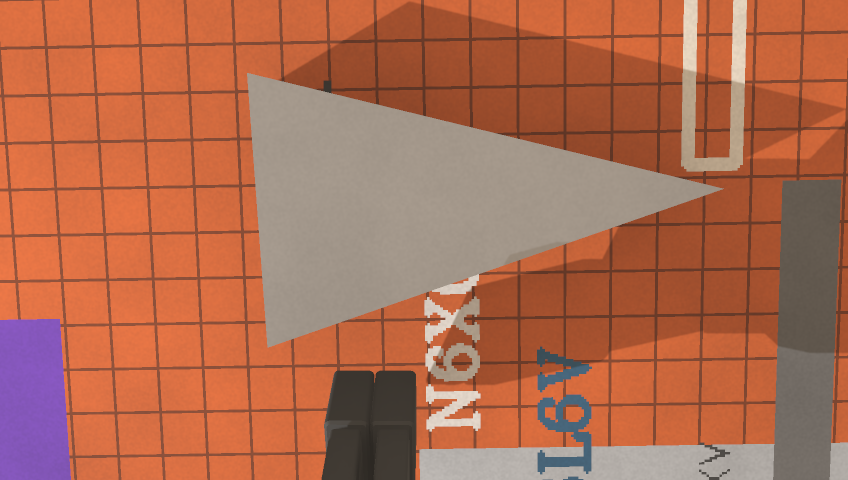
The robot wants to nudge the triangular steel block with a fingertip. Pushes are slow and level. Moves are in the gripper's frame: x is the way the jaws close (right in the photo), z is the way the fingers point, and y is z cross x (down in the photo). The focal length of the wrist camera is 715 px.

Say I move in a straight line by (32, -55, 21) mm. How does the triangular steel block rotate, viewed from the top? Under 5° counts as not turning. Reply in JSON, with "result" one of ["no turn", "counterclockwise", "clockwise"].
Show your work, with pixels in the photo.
The push goes from (376, 405) to (542, 108).
In the photo, it goes mostly up.
The center of mass is at (413, 202).
The push's line passes right of the center of mass.
Pushing up, right of the center of mass, turns it counterclockwise.
Answer: {"result": "counterclockwise"}
